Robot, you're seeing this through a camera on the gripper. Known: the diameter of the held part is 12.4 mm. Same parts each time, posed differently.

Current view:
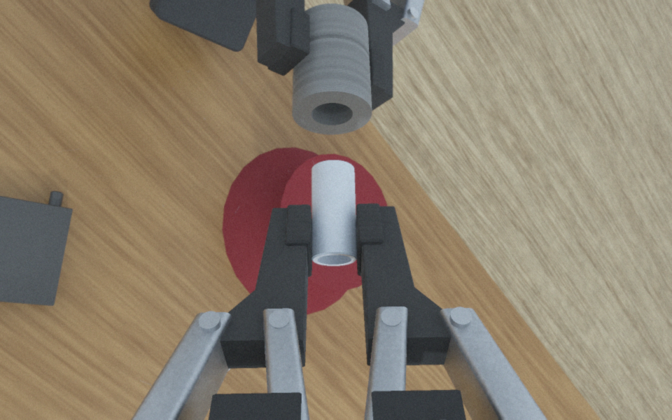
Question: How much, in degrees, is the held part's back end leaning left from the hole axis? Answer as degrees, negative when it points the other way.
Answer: 0
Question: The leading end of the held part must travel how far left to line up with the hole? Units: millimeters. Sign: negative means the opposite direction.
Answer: 0
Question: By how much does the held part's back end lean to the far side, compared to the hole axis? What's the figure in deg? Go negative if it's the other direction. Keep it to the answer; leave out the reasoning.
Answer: 0
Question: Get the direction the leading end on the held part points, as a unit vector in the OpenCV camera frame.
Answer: [-0.02, -0.93, 0.37]
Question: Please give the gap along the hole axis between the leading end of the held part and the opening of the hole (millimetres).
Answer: 19 mm

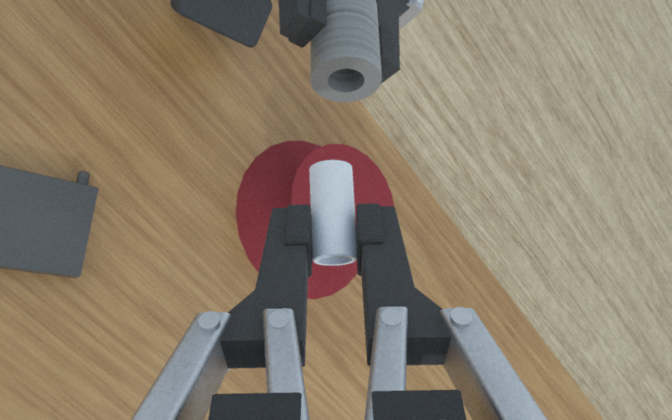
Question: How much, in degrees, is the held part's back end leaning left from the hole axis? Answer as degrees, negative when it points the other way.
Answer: -2
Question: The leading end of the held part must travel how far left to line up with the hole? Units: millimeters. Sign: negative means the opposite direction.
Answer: -5
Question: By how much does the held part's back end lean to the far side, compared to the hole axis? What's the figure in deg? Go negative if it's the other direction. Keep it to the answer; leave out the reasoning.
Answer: 5
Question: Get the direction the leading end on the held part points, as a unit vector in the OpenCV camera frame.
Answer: [-0.05, -0.94, 0.32]
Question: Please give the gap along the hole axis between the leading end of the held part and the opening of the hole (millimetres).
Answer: 40 mm

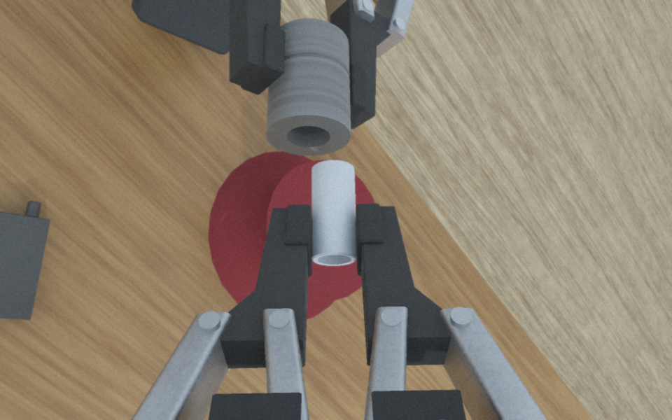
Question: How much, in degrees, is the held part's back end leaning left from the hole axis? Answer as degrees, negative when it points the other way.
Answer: 0
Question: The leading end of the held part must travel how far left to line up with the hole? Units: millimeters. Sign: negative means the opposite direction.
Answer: 7
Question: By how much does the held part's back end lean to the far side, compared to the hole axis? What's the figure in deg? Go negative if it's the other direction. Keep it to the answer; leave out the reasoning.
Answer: -1
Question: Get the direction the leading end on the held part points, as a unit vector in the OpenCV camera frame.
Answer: [-0.02, -0.93, 0.37]
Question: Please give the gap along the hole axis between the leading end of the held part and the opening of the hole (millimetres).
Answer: 8 mm

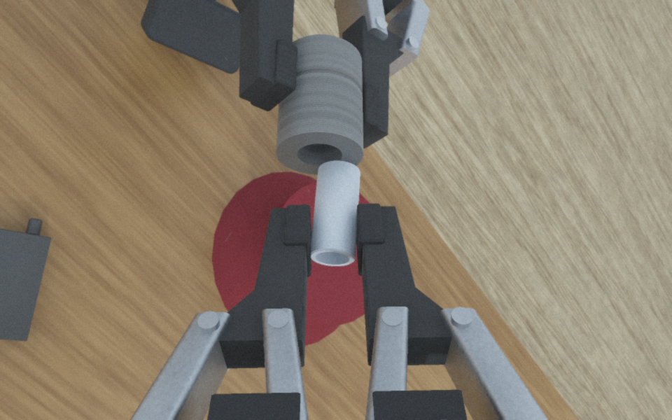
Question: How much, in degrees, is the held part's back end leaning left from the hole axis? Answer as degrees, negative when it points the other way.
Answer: 4
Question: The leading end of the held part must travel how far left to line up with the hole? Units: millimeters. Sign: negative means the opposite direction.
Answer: 6
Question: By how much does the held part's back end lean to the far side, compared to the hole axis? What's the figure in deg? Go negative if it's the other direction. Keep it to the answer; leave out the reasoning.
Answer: -4
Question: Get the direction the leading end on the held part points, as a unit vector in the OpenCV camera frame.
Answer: [0.07, -0.89, 0.45]
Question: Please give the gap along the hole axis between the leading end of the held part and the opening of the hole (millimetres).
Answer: 1 mm

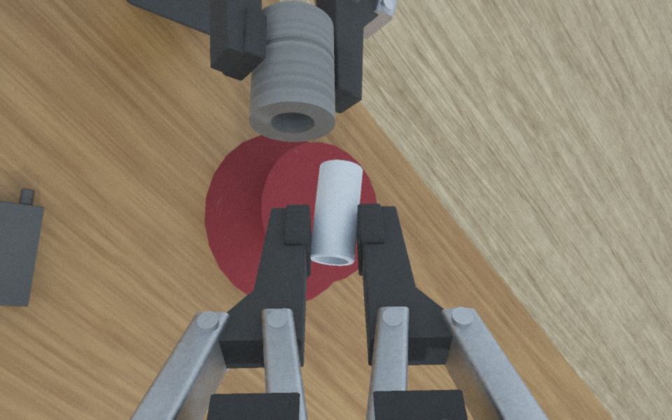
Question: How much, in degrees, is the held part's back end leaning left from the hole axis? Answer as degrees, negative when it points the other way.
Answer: 7
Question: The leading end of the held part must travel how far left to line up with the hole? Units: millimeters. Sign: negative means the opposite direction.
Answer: 14
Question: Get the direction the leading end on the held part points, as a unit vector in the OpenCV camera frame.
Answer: [0.10, -0.95, 0.31]
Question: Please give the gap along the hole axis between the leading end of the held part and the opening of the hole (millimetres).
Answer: 12 mm

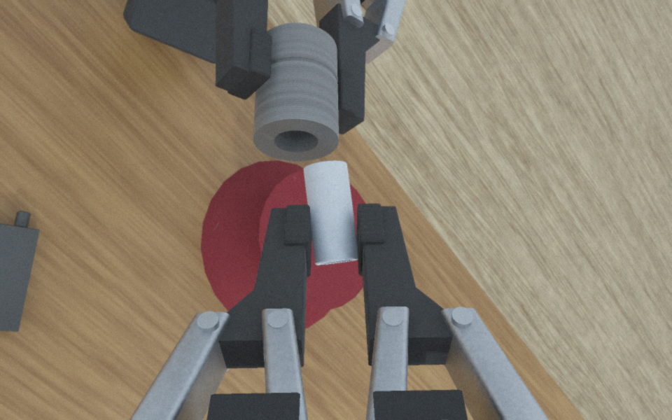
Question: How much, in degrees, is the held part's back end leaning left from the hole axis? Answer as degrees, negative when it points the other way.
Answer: -7
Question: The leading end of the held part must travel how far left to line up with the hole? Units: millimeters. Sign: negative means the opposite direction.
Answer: 8
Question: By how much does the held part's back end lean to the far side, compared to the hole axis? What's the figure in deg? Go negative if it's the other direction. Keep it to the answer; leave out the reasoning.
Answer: 13
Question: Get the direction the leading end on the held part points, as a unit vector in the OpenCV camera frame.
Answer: [-0.13, -0.98, 0.15]
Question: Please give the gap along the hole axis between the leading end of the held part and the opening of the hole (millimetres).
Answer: 7 mm

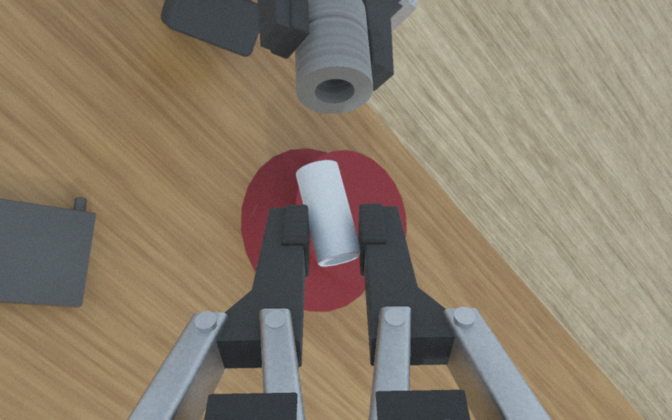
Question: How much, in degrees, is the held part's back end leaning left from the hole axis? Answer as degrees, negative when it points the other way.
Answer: -11
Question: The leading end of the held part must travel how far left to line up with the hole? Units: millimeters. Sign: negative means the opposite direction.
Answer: -7
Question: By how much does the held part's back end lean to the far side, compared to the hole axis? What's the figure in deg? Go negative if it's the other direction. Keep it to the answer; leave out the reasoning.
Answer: 8
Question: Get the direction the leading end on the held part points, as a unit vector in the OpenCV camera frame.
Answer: [-0.25, -0.93, 0.27]
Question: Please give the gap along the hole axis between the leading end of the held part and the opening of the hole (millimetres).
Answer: 29 mm

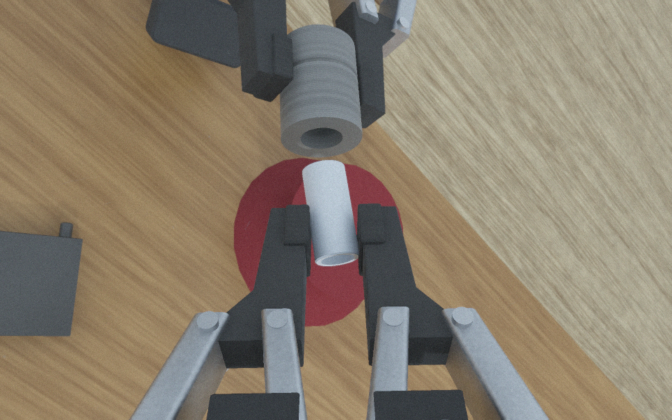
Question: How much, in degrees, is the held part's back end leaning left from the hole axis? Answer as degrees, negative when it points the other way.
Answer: -5
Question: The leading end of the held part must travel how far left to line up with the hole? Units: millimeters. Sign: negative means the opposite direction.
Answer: 0
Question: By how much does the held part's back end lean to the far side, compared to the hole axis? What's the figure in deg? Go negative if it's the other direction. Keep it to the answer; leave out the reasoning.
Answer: 1
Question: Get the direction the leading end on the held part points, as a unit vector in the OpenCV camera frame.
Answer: [-0.15, -0.93, 0.34]
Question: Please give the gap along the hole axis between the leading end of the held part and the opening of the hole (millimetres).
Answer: 10 mm
